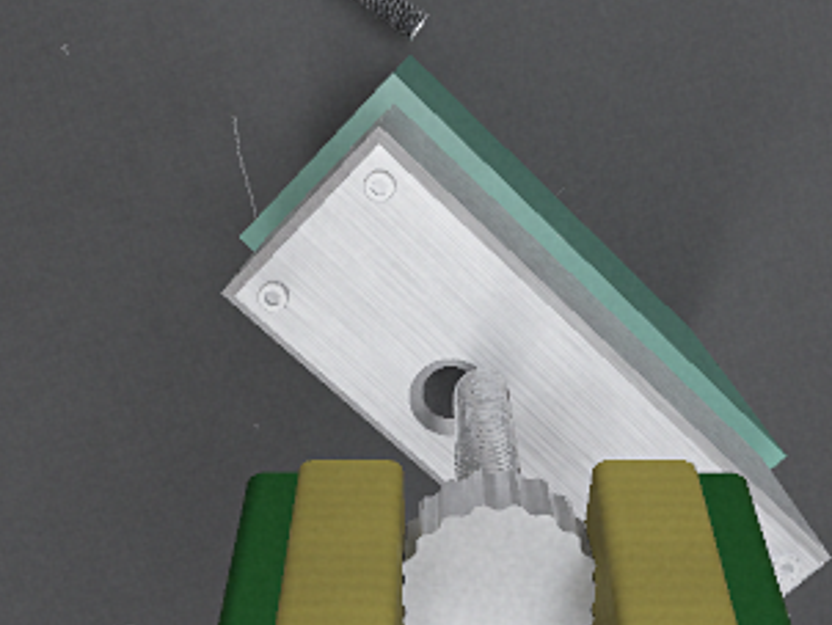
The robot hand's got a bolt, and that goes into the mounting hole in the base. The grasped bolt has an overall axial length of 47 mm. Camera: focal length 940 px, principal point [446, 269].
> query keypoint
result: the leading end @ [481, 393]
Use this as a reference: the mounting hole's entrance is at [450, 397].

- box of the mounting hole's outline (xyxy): [422, 371, 479, 424]
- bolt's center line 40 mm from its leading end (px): [494, 553]
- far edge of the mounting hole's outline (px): [451, 424]
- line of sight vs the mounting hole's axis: 23°
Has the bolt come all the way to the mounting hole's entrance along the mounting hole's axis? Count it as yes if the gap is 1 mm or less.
yes
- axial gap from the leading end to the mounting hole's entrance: 0.2 mm
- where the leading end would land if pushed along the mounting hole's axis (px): [481, 392]
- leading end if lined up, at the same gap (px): [450, 398]
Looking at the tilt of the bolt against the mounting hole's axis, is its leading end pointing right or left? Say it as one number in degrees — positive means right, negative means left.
0
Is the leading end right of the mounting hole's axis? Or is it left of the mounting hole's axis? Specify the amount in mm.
right, 4.4 mm
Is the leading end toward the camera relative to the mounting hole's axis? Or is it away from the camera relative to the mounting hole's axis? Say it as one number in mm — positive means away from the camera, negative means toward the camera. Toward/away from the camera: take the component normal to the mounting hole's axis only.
-0.6
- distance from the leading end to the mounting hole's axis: 4.4 mm
